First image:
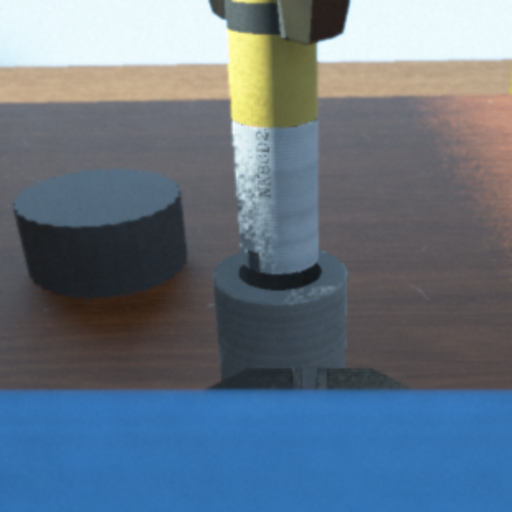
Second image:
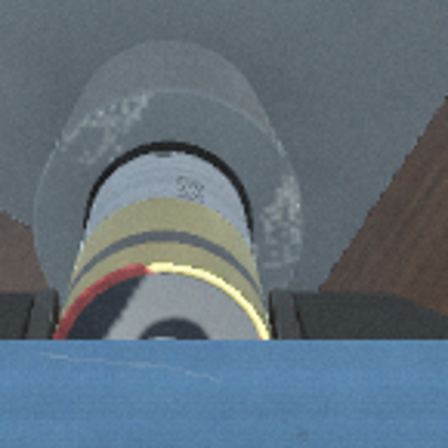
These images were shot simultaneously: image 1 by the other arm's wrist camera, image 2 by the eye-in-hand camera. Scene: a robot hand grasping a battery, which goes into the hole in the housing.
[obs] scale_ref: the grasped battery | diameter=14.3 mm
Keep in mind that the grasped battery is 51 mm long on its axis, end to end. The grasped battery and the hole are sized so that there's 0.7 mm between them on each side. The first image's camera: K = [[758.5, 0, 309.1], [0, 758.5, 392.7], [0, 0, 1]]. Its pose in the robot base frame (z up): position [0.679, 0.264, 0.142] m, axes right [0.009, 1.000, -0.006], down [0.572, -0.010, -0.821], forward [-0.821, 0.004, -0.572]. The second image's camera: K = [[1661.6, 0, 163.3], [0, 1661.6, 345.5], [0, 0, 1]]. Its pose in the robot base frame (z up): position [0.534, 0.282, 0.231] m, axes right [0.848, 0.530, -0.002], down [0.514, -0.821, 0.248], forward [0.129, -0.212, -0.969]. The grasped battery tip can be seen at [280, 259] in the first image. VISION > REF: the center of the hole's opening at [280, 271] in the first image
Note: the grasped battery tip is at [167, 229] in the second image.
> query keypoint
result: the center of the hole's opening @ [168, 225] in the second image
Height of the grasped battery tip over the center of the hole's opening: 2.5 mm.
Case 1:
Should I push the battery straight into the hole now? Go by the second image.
Yes. It's lined up and straight, so push it straight in.

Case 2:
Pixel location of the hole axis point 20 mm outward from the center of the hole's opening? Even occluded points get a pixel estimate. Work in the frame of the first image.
[276, 165]

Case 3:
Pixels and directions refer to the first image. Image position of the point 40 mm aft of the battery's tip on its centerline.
[271, 22]

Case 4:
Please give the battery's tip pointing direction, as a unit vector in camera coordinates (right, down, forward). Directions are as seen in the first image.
[0.01, 0.82, 0.57]

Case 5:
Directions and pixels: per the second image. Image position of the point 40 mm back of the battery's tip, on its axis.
[164, 335]

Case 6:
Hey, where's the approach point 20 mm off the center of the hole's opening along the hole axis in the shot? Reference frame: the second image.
[168, 269]

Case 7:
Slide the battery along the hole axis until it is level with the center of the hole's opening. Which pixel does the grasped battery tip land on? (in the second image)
[167, 224]

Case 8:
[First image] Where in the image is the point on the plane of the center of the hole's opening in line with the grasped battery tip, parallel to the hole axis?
[280, 271]

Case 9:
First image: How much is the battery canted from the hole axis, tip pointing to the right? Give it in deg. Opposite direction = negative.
0
